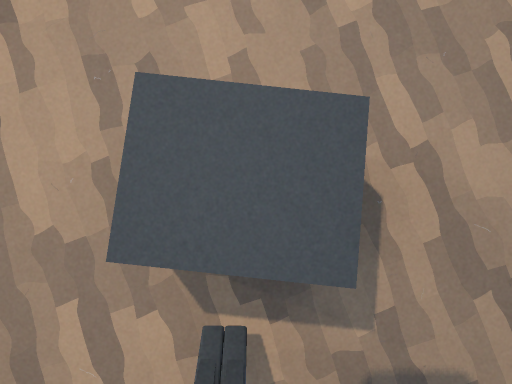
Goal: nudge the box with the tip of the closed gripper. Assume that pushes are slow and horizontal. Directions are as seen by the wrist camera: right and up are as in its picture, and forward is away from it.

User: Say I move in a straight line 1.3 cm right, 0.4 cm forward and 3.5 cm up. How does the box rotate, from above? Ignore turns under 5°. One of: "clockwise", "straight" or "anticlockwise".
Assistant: anticlockwise

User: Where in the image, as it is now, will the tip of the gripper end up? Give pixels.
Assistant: (258, 241)

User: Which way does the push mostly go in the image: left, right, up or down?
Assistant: up

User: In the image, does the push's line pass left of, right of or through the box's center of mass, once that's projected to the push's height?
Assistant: Right of it

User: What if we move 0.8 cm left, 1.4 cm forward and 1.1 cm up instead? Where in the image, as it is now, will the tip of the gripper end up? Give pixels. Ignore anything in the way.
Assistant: (208, 294)

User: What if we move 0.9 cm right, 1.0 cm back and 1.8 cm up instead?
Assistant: (247, 293)
